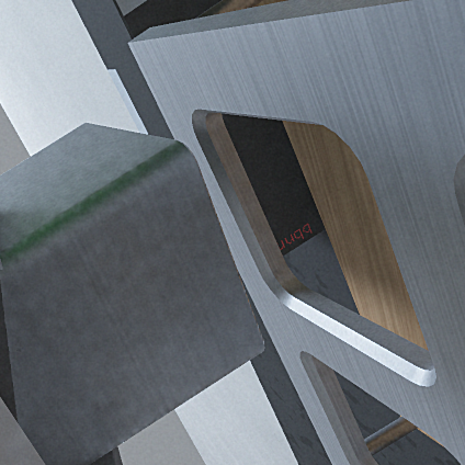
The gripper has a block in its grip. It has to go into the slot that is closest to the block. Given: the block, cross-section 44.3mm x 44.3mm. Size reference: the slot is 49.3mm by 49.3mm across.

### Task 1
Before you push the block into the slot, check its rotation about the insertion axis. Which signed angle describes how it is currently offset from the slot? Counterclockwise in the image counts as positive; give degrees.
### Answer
-3.5°
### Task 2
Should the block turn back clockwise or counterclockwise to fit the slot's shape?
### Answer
counterclockwise
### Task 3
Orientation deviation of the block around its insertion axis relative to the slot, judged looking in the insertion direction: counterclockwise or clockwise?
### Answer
clockwise
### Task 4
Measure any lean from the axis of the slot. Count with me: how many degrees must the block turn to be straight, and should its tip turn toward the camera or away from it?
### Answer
6.3 degrees, toward the camera.
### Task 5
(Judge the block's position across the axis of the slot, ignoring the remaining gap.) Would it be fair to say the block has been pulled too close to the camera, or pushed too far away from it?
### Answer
pushed
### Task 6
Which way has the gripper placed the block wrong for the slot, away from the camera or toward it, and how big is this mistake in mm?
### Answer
Away from the camera, 1.9 mm.
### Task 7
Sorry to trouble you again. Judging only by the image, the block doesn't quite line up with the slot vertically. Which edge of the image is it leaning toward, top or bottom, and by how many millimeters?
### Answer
Top, 15.1 mm
